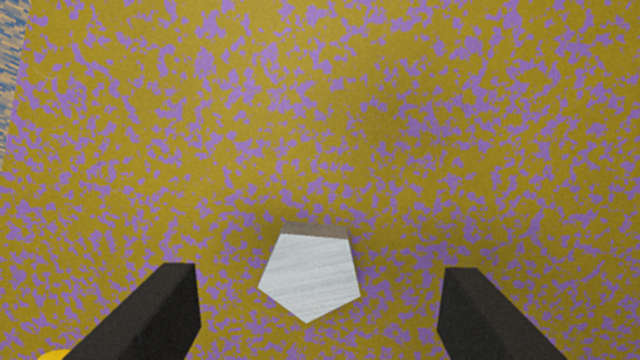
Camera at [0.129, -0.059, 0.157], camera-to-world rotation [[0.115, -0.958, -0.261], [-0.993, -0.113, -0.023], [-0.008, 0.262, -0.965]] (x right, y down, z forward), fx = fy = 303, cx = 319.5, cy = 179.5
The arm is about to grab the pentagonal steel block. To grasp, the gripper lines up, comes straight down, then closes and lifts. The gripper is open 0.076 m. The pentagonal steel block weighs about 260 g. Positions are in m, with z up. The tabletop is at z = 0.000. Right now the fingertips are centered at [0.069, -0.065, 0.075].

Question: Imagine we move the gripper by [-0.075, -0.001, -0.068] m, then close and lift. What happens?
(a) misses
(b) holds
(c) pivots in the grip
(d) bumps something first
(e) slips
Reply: a

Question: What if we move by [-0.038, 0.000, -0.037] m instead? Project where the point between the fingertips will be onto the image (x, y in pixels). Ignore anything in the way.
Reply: [309, 316]

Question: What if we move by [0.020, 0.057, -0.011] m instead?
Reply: [155, 206]

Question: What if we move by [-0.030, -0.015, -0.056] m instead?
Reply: [341, 281]

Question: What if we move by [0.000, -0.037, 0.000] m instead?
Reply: [435, 310]
